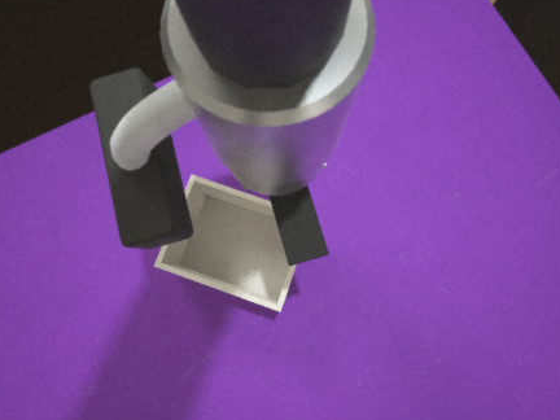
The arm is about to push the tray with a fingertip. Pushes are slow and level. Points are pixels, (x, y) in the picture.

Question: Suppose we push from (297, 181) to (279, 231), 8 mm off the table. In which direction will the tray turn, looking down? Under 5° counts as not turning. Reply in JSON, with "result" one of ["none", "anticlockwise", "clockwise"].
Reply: {"result": "clockwise"}
